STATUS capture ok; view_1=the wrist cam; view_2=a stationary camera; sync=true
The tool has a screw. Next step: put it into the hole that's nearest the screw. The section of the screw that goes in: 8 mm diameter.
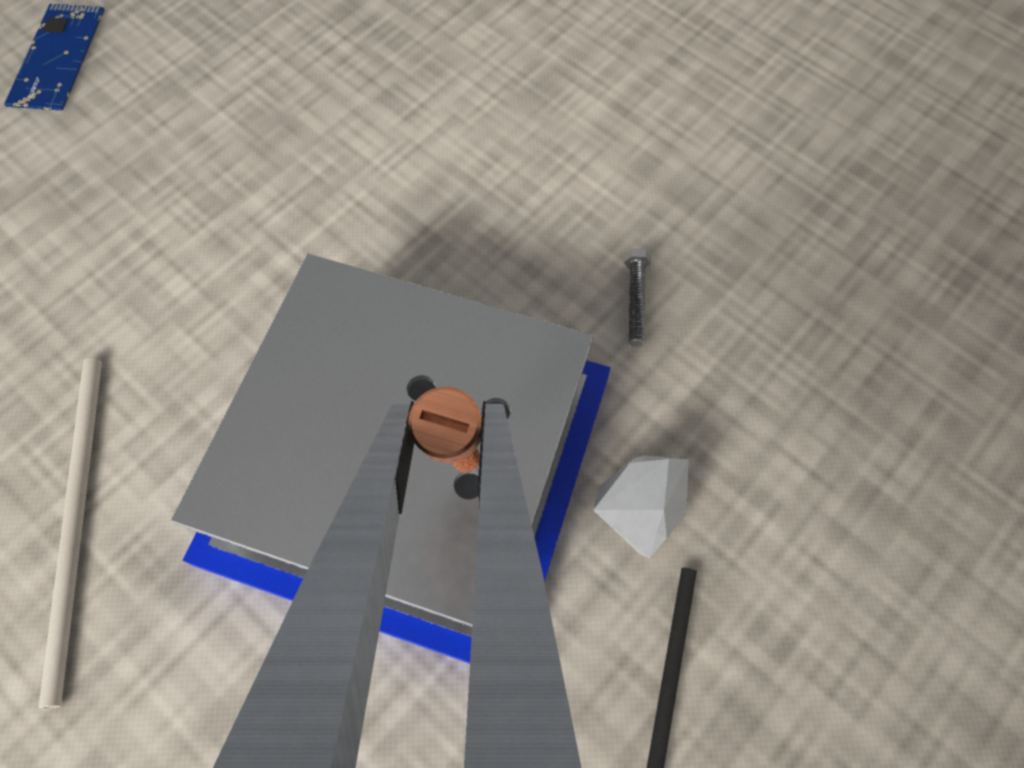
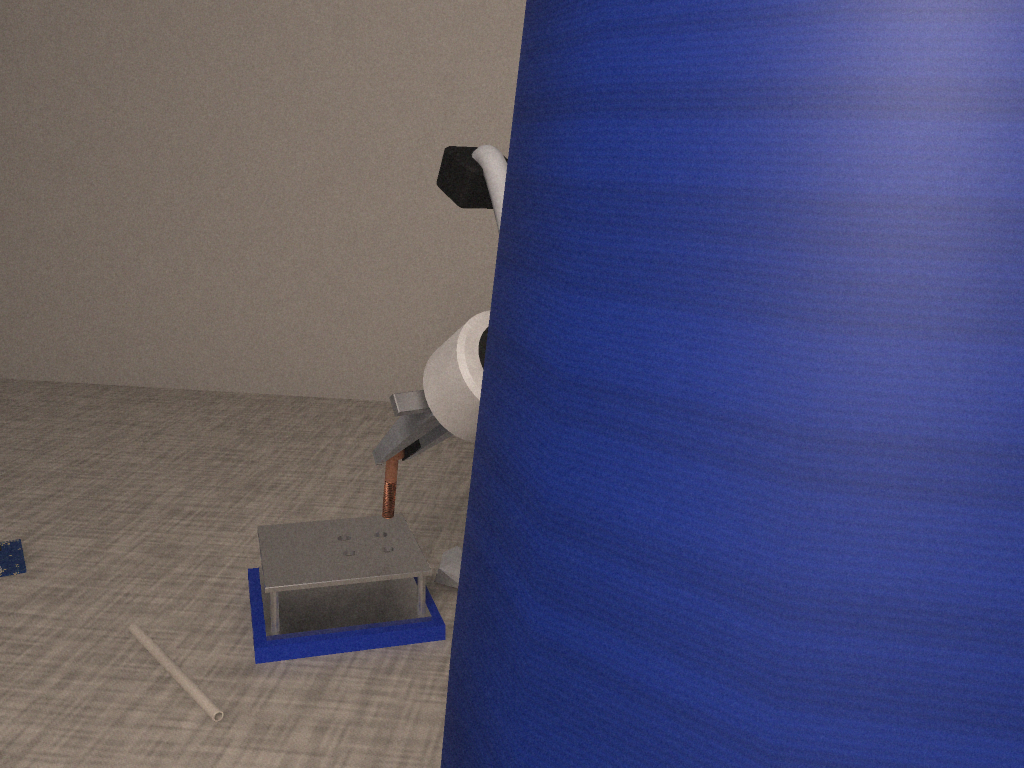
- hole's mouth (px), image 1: [468, 484]
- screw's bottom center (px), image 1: [466, 458]
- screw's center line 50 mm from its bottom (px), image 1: [445, 423]
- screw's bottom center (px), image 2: [387, 515]
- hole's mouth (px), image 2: [387, 549]
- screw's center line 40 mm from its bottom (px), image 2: [392, 461]
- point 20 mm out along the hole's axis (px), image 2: [387, 520]
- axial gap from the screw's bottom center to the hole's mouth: 23.1 mm
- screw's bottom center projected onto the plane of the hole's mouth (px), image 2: [387, 549]
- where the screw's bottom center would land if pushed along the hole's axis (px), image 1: [471, 483]
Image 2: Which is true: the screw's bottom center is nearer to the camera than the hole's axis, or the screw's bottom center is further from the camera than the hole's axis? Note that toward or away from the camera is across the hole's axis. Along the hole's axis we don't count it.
further
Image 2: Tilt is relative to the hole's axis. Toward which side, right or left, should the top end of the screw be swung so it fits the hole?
left
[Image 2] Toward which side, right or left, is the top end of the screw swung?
right
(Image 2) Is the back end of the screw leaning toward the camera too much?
Yes
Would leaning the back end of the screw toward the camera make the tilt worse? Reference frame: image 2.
Yes
